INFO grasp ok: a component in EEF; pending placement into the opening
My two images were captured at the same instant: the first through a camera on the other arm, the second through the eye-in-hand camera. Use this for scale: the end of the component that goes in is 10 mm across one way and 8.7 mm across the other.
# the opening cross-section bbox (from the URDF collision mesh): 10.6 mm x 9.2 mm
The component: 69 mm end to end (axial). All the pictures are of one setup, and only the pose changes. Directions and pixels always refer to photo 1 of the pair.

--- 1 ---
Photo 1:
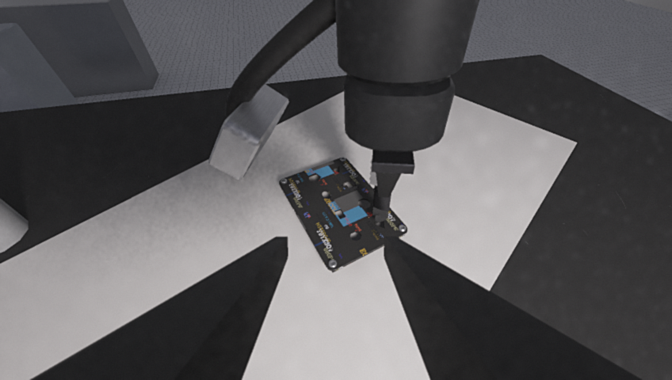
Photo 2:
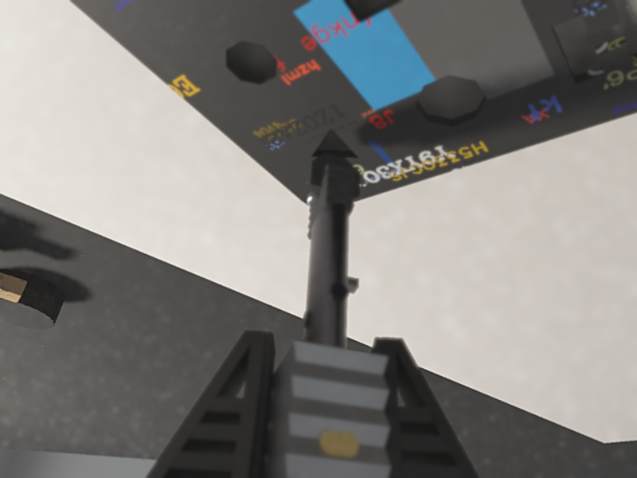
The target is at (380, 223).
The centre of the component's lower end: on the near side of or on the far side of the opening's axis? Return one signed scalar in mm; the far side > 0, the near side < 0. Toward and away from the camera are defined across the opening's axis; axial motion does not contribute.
+0.1

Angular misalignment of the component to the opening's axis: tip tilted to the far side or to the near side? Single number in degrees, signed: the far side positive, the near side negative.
-4

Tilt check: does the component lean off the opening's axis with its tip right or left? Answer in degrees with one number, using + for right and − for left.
+4

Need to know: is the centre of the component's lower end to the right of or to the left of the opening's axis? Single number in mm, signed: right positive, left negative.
-1.5

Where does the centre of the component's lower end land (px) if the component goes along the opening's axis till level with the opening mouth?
(379, 223)

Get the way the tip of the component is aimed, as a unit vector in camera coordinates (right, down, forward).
[0.04, 0.73, 0.68]

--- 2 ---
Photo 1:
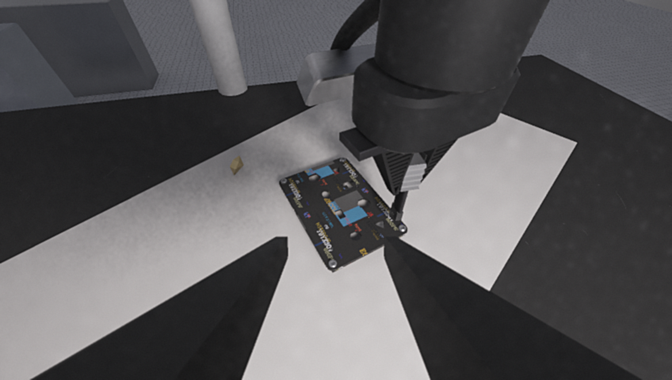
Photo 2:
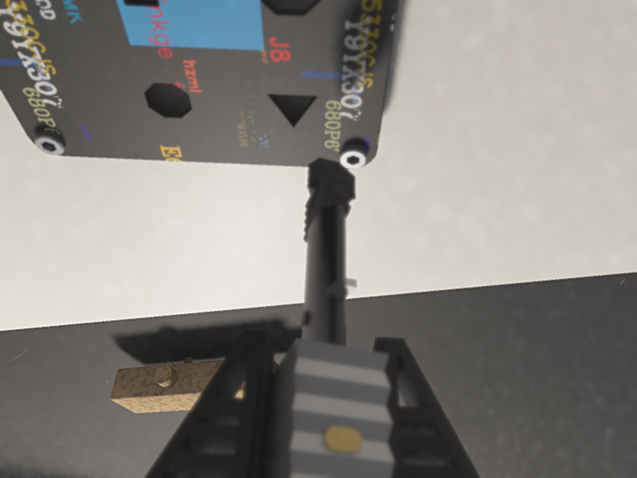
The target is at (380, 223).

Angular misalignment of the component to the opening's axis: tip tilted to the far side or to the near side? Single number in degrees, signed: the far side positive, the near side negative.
-2

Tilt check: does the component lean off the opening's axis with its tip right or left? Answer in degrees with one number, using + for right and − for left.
+1

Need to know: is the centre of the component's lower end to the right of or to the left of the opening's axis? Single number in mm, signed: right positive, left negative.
+10.5

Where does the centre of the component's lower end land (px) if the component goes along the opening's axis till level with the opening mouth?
(392, 226)

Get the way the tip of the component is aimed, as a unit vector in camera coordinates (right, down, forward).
[-0.01, 0.70, 0.71]

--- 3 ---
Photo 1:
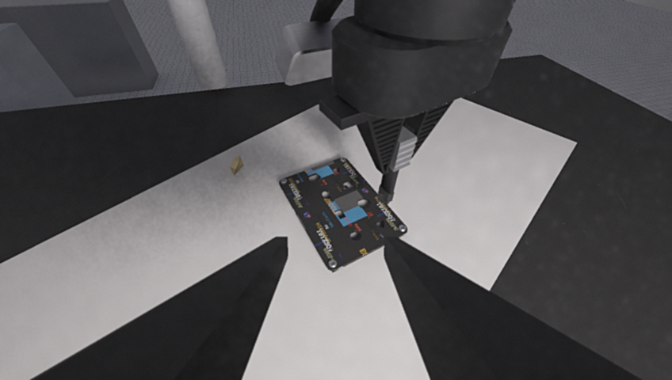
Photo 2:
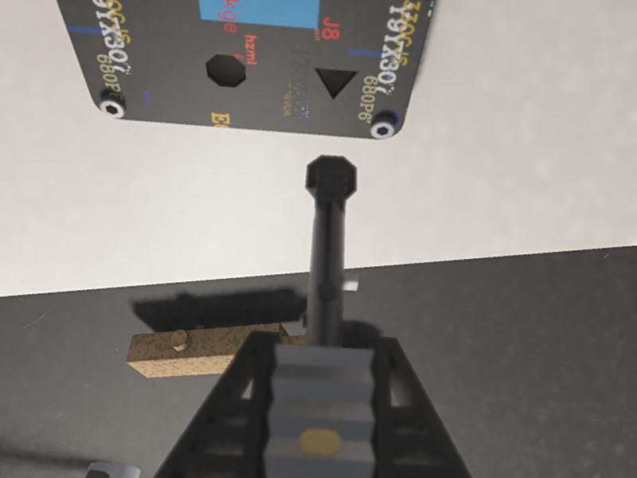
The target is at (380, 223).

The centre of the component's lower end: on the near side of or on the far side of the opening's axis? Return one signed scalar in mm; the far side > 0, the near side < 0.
+1.4

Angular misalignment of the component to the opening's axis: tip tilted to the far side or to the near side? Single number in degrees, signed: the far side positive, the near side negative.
0

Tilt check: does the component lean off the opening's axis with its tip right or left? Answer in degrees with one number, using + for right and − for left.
0

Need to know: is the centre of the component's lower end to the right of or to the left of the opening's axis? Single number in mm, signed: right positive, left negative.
-1.4

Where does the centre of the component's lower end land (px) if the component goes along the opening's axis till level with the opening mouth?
(379, 222)

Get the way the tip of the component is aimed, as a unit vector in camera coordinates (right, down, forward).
[-0.01, 0.67, 0.74]
